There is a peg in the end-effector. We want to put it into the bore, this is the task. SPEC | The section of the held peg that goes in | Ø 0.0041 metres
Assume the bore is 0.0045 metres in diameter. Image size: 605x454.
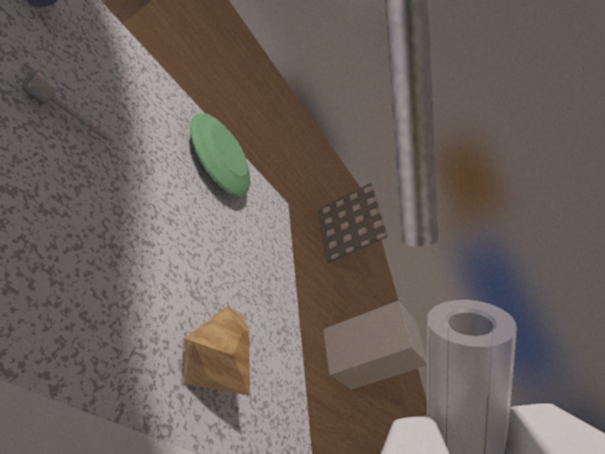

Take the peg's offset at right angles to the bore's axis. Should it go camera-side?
Yes.

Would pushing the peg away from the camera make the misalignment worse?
Yes

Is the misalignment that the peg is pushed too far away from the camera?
Yes

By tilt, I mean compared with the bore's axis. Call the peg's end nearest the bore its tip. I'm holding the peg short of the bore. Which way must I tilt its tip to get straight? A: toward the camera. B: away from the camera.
B

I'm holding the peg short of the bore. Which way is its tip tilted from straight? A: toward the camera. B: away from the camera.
A

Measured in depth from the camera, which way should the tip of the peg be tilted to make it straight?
Away from the camera

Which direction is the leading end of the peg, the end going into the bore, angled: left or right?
right

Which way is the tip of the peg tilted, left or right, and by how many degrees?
Right, 2.6 degrees

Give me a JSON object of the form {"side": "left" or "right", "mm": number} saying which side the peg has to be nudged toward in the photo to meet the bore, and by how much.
{"side": "right", "mm": 5.4}

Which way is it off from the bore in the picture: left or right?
Left
